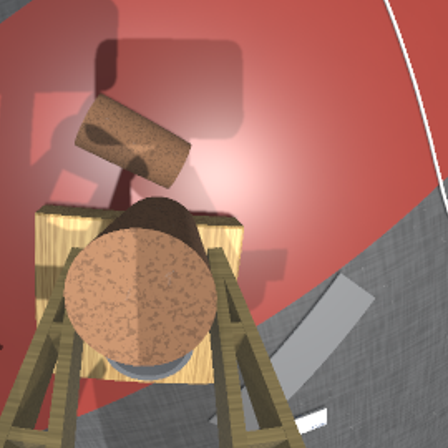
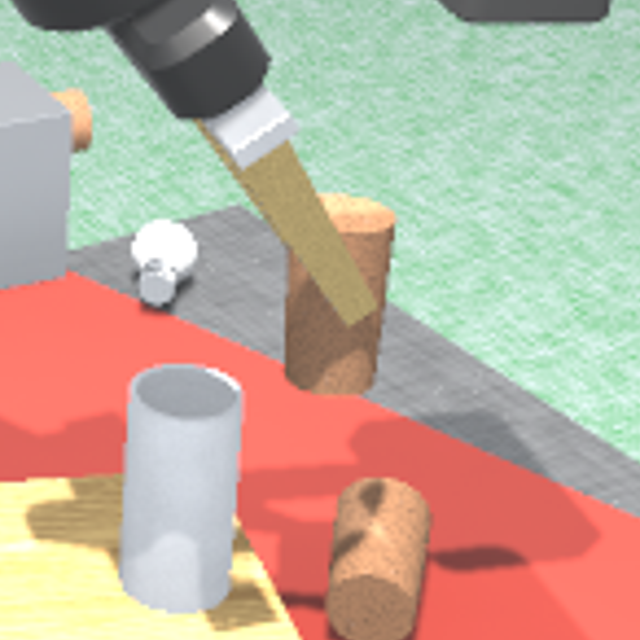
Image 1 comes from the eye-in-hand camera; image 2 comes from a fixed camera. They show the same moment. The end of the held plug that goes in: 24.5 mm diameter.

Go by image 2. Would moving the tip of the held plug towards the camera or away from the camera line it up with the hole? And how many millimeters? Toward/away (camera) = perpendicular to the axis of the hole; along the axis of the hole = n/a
towards, 12.4 mm
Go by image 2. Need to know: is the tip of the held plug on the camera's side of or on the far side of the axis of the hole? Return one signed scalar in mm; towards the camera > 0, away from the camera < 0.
-12.4
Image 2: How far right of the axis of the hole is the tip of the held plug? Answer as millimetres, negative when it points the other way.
35.1
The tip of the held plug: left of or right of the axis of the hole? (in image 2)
right
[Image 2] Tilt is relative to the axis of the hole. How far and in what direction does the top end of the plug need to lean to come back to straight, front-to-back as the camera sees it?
5.9° toward the camera
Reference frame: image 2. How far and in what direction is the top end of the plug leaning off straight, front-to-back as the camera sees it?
5.9° away from the camera
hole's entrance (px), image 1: (148, 345)
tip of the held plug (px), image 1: (157, 236)
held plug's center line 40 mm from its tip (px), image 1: (142, 290)
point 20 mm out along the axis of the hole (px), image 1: (148, 384)
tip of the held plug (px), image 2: (328, 378)
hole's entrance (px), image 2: (186, 392)
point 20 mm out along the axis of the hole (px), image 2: (190, 324)
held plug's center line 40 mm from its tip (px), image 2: (341, 233)
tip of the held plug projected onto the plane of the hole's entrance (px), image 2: (328, 382)
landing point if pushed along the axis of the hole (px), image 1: (157, 234)
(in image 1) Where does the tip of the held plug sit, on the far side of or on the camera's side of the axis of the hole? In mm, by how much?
camera's side, 37.0 mm
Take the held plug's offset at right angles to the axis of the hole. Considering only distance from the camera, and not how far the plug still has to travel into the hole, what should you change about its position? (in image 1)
Move it farther from the camera
